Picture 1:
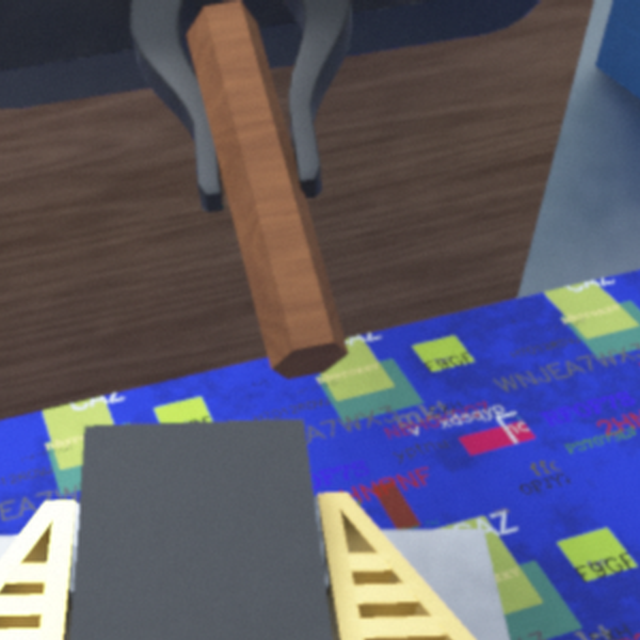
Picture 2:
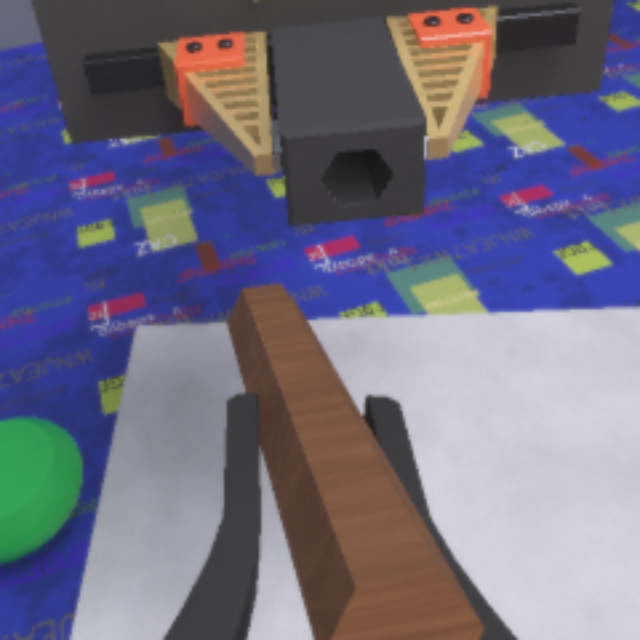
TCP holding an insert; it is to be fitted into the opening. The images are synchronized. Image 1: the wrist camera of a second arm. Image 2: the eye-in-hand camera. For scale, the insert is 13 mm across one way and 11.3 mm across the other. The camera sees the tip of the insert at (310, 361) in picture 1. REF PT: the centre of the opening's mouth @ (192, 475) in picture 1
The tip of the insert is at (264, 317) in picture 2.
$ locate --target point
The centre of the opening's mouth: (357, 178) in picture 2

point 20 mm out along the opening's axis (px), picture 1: (189, 373)
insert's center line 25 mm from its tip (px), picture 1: (275, 229)
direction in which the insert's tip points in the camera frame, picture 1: [0.21, 0.94, -0.28]
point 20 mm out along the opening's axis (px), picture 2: (372, 241)
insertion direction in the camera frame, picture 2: [0.01, -0.52, 0.85]
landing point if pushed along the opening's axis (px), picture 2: (261, 215)
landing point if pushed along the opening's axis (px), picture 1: (330, 502)

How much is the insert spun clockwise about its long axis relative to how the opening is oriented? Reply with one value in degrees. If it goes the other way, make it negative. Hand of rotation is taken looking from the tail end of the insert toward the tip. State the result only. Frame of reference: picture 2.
2

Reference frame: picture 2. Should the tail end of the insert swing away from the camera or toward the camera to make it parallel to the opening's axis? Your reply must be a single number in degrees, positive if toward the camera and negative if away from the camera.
-21

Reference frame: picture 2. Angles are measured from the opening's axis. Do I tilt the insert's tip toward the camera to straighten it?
Yes.

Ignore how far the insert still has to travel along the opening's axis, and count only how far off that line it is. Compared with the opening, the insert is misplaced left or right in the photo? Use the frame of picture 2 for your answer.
Left

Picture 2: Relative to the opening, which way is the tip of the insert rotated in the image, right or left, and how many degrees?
Left, 11 degrees

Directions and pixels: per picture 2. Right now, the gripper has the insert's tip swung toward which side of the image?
Left

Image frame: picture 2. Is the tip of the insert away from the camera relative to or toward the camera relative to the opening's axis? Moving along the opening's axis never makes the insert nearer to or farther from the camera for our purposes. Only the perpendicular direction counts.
away

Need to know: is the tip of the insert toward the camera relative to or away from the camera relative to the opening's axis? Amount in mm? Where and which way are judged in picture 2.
6 mm away

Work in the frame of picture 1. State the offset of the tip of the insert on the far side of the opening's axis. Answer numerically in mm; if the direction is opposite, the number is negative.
9

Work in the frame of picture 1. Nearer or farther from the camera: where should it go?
nearer
